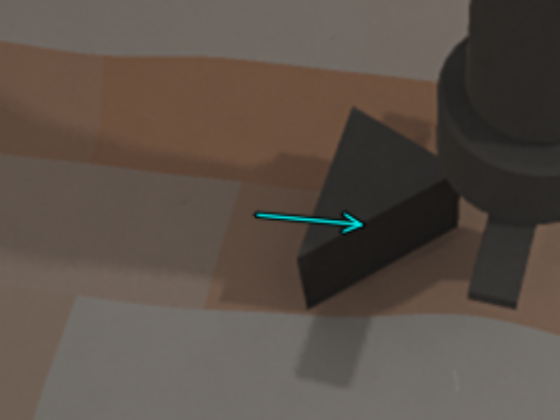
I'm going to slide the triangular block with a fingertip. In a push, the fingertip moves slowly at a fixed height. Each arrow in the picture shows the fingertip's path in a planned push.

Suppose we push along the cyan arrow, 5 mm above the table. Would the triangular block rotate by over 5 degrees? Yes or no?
No
